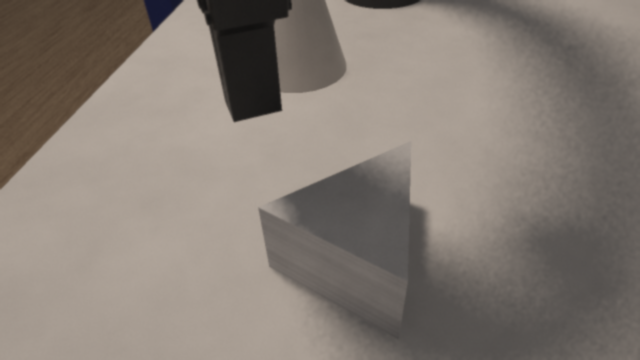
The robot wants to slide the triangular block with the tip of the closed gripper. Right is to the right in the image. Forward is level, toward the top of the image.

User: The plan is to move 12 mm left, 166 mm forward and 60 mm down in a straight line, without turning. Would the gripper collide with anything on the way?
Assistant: Yes.
